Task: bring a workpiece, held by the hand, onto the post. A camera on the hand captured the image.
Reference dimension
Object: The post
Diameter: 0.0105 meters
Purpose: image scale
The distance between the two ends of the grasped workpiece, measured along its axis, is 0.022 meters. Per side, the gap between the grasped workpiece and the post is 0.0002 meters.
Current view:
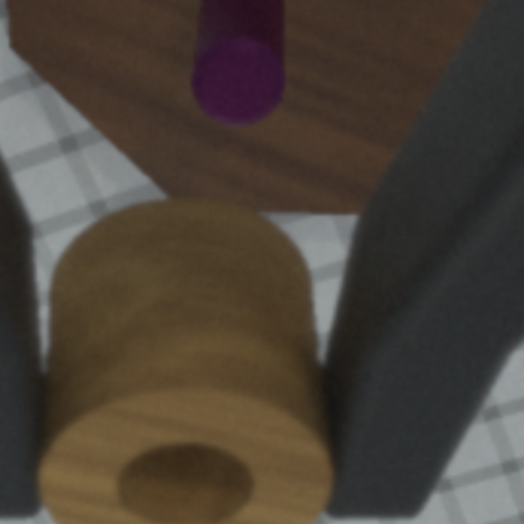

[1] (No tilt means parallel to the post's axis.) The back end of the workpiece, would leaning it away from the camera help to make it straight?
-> No

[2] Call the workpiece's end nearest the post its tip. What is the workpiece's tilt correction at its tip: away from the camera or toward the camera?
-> The tip needs 15° away from the camera.

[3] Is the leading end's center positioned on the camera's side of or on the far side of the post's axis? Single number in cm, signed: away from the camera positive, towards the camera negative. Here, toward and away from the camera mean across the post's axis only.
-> 0.00

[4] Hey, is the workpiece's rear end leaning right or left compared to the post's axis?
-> Right

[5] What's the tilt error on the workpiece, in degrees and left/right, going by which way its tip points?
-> 5° left
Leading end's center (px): (180, 295)
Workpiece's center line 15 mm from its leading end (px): (183, 424)
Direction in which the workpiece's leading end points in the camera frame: [0.01, -0.76, 0.64]
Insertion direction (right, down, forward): [0.08, -0.57, 0.82]
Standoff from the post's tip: 4.79 cm
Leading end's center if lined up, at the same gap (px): (224, 298)
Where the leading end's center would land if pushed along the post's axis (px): (203, 84)
